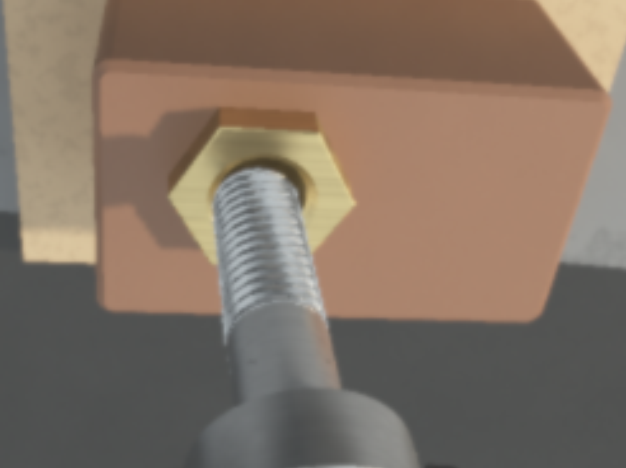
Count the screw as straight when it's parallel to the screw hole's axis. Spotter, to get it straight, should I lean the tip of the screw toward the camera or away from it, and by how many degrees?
Away from the camera, 2°
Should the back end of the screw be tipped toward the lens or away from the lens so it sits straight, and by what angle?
Toward the lens, 2°
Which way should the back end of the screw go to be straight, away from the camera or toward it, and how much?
Toward the camera, 2 degrees.
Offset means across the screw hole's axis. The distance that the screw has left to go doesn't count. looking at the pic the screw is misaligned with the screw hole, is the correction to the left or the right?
to the right
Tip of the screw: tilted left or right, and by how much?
Left by 2°
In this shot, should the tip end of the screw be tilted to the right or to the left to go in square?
It should be tilted to the right.
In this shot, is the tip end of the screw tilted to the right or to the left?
It's tilted to the left.
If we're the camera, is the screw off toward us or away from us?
toward us
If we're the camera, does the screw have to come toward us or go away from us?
away from us
